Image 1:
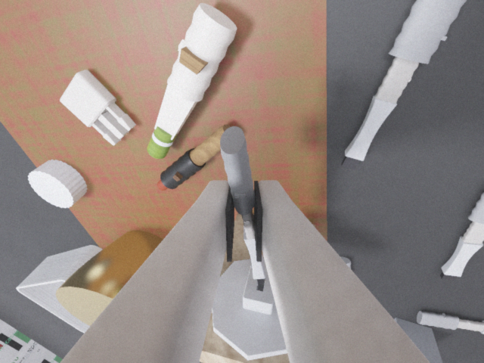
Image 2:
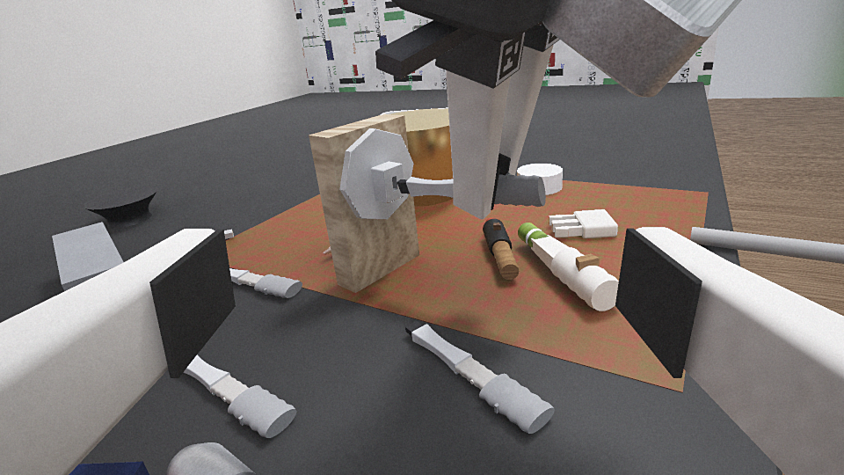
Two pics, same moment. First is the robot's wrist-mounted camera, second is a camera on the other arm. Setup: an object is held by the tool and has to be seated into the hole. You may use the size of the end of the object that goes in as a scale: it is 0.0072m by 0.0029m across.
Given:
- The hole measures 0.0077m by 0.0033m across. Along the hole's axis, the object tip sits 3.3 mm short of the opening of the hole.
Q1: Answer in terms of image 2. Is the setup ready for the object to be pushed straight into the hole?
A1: No. Tilt the object's back end 7.8° down in the image and 4.3° towards the camera, pivoting on its tip. Twist it 13.5° clockwise, as seen from its back end. Shift the object 1.0 mm up in the image and 1.3 mm towards the camera. Then push it straight in.
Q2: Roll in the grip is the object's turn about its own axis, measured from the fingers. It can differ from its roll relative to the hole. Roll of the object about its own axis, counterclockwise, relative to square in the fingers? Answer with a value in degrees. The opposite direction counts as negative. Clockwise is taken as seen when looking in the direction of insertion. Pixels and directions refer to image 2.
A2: 0.2
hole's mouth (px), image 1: [261, 283]
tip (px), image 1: [260, 277]
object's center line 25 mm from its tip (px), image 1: [254, 249]
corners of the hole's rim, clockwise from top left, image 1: [259, 276], [265, 277], [262, 291], [256, 289]
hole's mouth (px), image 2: [394, 183]
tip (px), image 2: [400, 186]
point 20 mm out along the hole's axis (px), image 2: [421, 189]
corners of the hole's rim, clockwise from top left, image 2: [391, 177], [396, 175], [397, 189], [393, 190]
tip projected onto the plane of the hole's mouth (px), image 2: [396, 185]
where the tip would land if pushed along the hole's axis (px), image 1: [260, 280]
